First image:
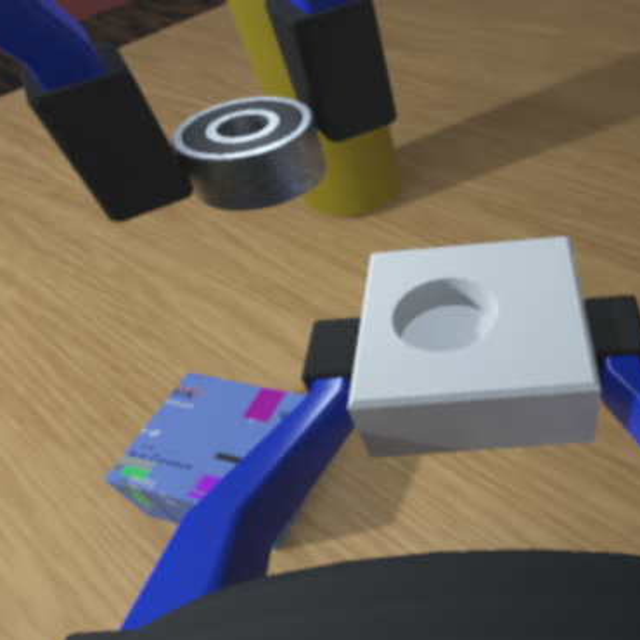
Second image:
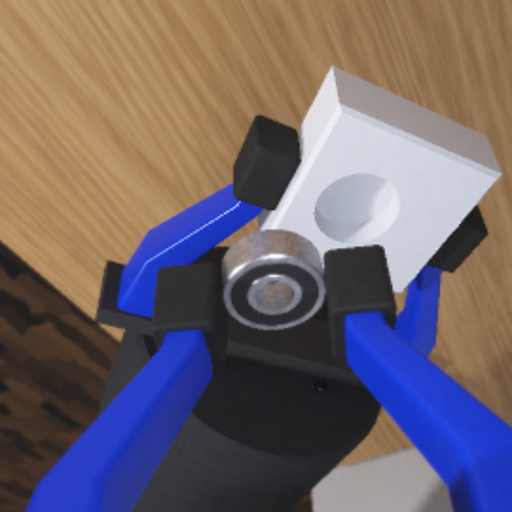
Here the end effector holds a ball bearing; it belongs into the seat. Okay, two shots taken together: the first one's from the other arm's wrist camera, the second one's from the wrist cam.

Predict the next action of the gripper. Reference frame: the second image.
Tilt the ball bearing's rear end 3 degrees left, pivoting on its leading end. Move the ball bearing 19 mm right and 13 mm away from the camera. Then slide it straight in.
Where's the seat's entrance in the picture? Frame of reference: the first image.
(444, 312)
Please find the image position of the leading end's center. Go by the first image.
(261, 175)
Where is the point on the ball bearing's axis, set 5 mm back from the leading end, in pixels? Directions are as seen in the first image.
(248, 140)
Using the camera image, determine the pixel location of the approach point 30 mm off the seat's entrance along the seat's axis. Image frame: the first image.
(414, 155)
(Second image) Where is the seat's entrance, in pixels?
(356, 210)
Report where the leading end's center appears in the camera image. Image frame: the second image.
(271, 269)
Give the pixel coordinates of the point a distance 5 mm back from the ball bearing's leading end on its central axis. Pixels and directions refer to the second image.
(273, 288)
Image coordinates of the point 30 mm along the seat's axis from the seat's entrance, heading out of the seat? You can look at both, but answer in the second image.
(374, 305)
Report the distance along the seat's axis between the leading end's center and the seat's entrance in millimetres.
29 mm
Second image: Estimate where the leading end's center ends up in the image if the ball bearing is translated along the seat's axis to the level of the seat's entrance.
(267, 175)
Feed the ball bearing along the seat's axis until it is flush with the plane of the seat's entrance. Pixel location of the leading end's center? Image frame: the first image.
(324, 321)
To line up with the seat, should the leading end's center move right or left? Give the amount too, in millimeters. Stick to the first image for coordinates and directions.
right, 22 mm
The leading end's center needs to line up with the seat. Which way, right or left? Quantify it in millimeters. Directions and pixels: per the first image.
right, 22 mm
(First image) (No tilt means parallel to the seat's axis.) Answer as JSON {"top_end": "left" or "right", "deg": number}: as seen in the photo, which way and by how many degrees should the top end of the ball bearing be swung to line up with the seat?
{"top_end": "left", "deg": 2}
